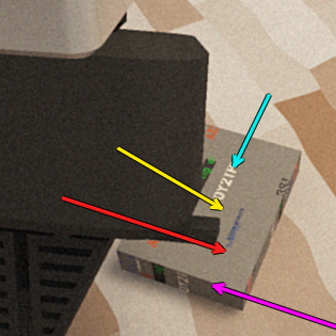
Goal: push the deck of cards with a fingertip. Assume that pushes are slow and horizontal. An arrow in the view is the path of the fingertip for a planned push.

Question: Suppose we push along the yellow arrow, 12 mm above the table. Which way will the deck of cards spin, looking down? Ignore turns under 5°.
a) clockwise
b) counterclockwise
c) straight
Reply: c
